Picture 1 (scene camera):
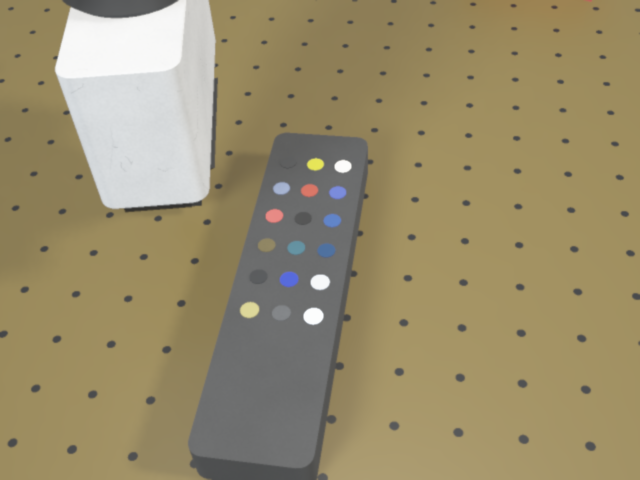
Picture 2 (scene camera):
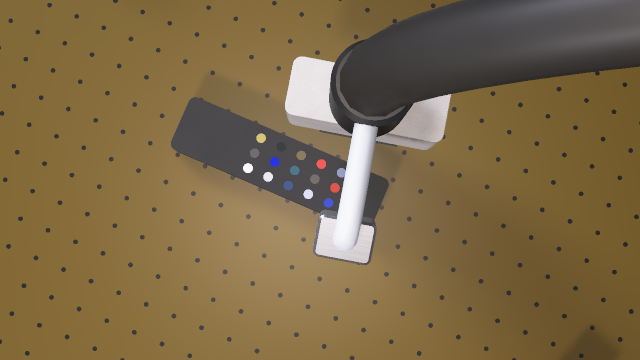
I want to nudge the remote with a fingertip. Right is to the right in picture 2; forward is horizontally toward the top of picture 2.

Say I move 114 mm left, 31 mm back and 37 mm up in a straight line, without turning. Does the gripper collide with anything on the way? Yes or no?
No
